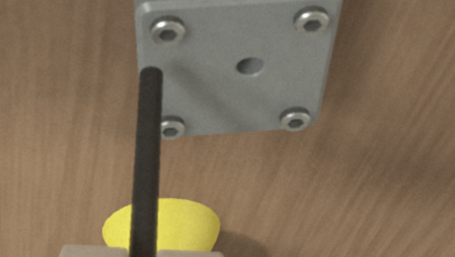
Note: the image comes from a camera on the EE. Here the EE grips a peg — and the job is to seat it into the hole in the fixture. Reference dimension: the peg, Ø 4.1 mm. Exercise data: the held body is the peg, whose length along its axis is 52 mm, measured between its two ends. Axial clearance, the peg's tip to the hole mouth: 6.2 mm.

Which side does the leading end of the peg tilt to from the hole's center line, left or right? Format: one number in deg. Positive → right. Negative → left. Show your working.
Leading end at (151, 74)
30 mm back along its center line: (144, 221)
If it were straight, that would be at (163, 228)
The difference has a component of 17.9 px left
At about 6.7 px/mm, that's 17.9 / 6.7 = 2.7 mm
Its back end leans asin(2.7 / 30) = 5° that way, so its leading end points right
Final answer: +5

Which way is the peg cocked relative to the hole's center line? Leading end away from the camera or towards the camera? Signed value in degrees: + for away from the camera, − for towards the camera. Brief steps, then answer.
Leading end at (151, 74)
30 mm back along its center line: (144, 221)
If it were straight, that would be at (163, 228)
The difference has a component of 7.5 px towards the camera
At about 3.43 px/mm, that's 7.5 / 3.43 = 2.2 mm
Its back end leans asin(2.2 / 30) = 4° that way, so its leading end points away from the camera
Final answer: +4

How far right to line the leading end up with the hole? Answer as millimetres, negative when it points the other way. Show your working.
Leading end at (151, 74), hole at (250, 67)
Gap along the axis ≈ 6.2 mm
Pushed straight in, it lands at (149, 47)
Its miss has a component of 97.4 px left
Scale that way ≈ 5.53 px/mm
Offset = 97.4 / 5.53 = 17.6 mm
Final answer: +17.6

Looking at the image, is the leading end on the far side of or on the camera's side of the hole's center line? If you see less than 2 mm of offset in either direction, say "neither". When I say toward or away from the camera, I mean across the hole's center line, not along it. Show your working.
Leading end at (151, 74), hole at (250, 67)
Gap along the axis ≈ 6.2 mm
Pushed straight in, it lands at (149, 47)
Its miss has a component of 33.2 px towards the camera
Scale that way ≈ 3.6 px/mm
Offset = 33.2 / 3.6 = 9.2 mm
Final answer: camera's side

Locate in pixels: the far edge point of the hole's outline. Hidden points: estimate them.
(250, 76)

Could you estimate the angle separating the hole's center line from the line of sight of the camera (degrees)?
51°

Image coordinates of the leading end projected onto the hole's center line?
(255, 93)
